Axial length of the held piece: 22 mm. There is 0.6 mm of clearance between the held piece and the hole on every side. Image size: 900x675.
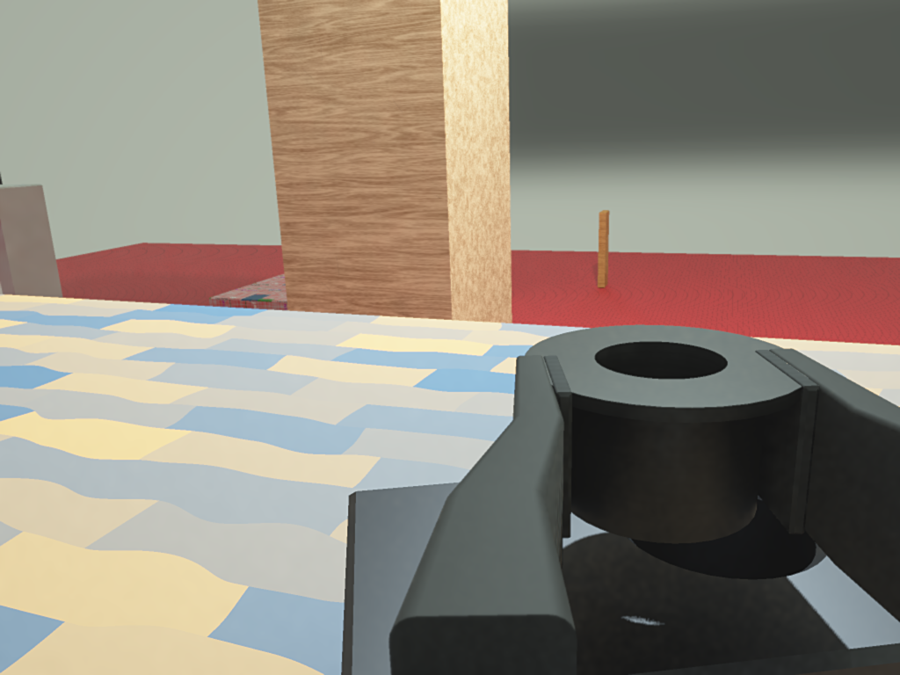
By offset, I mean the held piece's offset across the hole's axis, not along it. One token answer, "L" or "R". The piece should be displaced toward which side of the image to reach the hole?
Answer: R
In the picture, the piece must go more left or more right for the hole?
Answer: More right
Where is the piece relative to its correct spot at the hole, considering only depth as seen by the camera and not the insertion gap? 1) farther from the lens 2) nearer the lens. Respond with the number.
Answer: 2
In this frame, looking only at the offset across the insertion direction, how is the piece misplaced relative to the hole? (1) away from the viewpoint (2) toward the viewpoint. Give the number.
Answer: 2
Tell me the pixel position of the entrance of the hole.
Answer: (717, 519)
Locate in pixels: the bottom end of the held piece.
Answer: (653, 491)
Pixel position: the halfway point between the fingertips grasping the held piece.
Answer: (652, 417)
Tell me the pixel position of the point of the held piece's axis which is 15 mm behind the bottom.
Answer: (657, 402)
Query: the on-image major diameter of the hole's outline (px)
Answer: 194
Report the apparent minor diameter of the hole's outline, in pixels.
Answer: 88
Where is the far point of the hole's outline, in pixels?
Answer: (716, 480)
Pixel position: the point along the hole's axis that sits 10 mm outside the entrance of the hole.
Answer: (721, 467)
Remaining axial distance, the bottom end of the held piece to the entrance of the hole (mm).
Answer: 10.6 mm
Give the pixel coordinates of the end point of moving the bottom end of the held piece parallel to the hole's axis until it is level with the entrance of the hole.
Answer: (651, 551)
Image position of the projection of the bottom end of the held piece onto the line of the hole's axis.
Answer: (721, 463)
